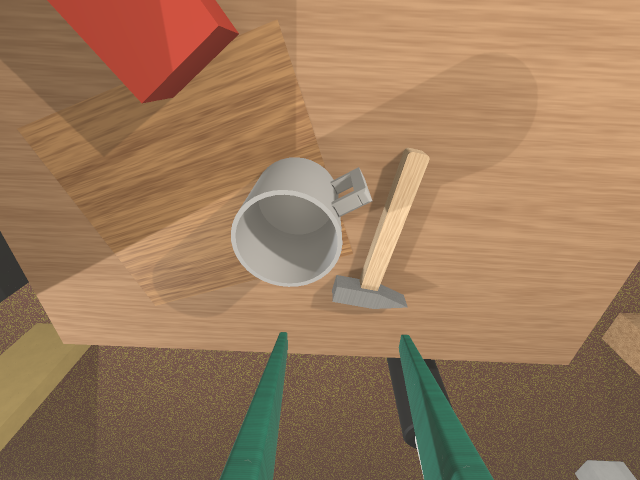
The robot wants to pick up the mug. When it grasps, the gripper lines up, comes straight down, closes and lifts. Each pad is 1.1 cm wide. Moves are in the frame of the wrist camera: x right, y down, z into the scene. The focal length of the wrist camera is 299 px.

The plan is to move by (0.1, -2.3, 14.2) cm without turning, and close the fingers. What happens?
A finger hits the mug on the way in.
